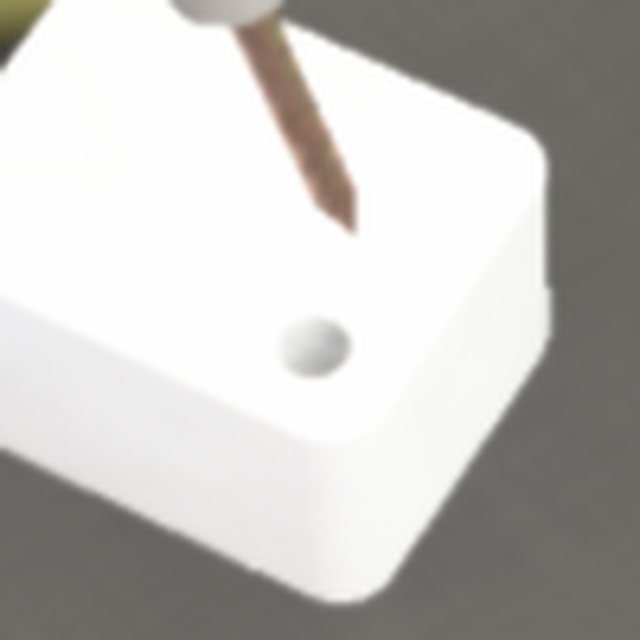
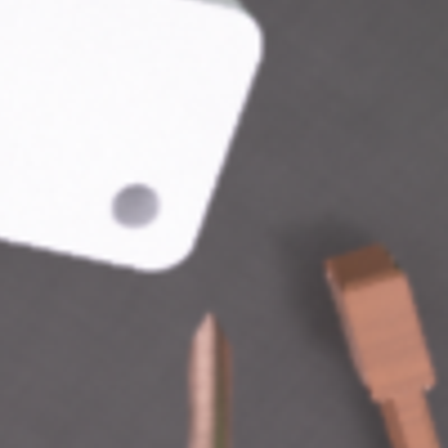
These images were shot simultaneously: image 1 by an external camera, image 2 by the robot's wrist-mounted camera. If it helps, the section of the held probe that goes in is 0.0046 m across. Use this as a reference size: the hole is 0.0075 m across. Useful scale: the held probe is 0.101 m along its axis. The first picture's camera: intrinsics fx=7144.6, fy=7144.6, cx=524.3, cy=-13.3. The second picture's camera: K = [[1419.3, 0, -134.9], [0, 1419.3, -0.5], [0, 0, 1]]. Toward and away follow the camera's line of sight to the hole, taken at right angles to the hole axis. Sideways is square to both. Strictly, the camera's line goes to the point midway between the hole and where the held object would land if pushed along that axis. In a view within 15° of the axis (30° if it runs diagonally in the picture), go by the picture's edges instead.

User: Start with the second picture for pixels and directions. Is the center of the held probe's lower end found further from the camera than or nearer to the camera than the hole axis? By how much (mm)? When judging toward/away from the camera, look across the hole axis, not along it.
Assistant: further, 5 mm

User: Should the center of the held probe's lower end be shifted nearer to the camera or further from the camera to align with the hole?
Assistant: nearer

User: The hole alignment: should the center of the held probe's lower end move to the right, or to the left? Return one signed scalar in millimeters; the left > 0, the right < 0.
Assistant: 4

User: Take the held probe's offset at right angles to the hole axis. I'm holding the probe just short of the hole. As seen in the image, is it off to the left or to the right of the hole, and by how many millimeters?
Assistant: To the right, 4 mm

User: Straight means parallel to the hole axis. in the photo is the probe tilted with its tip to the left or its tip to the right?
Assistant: right

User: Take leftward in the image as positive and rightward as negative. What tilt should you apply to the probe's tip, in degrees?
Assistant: 13°
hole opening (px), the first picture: (313, 347)
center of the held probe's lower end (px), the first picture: (353, 235)
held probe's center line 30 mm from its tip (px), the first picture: (262, 41)
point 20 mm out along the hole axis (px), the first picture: (306, 223)
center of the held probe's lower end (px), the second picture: (211, 315)
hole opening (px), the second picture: (135, 206)
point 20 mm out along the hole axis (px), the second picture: (163, 281)
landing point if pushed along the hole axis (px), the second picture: (173, 223)
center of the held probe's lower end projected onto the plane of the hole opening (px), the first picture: (361, 383)
